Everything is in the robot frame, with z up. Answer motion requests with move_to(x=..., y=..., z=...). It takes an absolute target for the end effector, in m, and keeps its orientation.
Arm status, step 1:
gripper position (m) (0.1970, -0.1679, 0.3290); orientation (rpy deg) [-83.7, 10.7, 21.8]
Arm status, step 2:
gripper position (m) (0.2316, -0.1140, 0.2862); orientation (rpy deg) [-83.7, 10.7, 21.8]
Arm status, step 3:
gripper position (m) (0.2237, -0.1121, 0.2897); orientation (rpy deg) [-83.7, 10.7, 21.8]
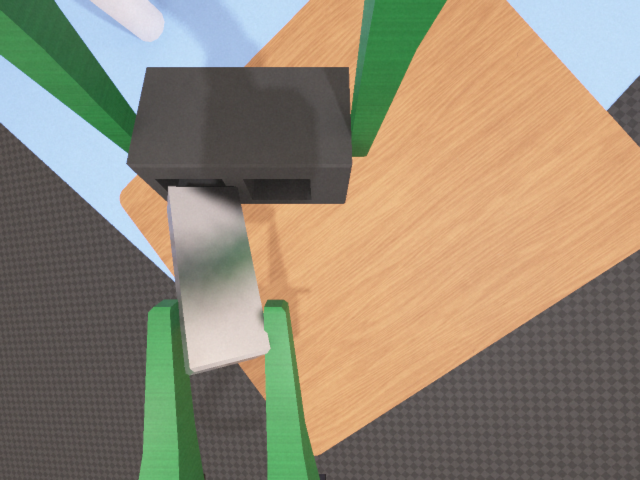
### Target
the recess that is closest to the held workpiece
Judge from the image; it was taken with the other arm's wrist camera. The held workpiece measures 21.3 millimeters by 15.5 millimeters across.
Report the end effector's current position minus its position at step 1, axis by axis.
(0.0267, 0.0558, -0.0393)

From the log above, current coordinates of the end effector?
(0.2237, -0.1121, 0.2897)
